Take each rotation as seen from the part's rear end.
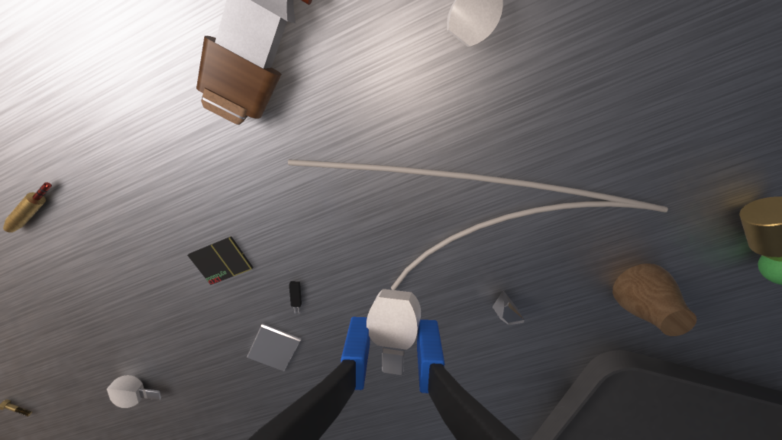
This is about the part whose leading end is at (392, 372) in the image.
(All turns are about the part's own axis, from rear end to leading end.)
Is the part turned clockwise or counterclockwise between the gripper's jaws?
Clockwise
